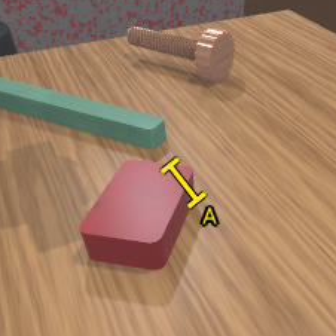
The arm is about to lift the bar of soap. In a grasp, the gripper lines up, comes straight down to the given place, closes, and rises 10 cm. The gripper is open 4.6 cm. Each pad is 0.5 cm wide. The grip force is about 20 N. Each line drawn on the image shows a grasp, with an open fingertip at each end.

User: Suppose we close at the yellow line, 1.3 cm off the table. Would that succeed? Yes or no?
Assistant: No
